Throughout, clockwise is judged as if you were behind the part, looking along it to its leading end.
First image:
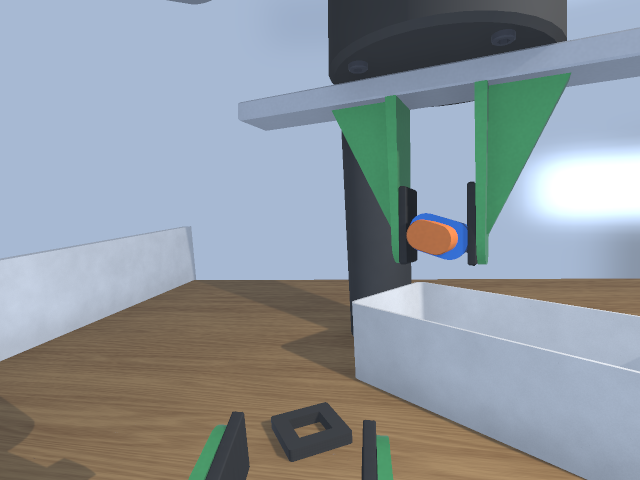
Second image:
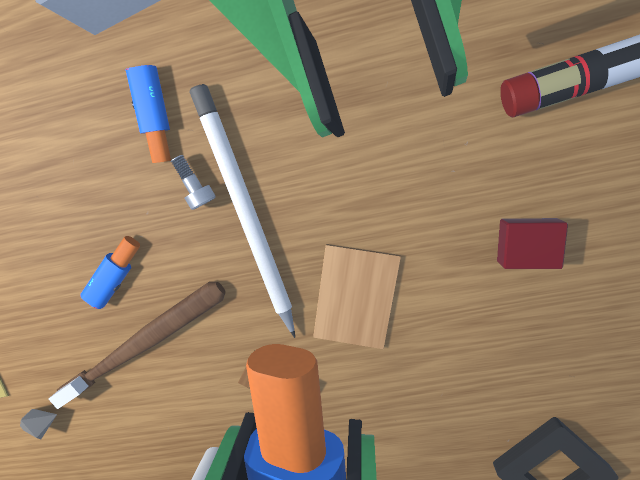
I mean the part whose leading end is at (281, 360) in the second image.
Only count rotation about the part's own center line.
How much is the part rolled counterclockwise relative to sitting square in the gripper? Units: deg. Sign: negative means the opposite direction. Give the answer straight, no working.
18

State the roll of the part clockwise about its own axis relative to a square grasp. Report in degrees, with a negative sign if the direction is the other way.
-18
